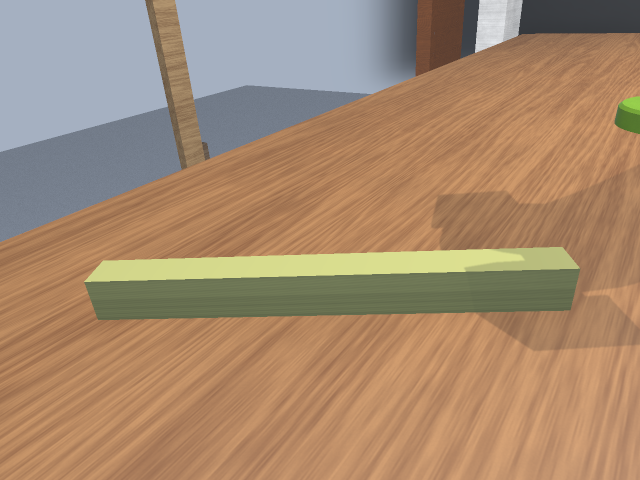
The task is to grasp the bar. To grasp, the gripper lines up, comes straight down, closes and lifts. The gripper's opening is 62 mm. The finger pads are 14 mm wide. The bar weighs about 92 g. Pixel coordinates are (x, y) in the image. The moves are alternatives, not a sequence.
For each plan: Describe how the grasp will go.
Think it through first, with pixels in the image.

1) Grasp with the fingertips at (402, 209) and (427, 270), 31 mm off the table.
Way in: clear.
Between the pads: nothing. They close 8 mm short of it.
Answer: The fingers miss it, and close on air.

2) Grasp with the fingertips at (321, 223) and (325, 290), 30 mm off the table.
Way in: clear.
Between the pads: nothing. They close 7 mm short of it.
Answer: The fingers miss it, and close on air.
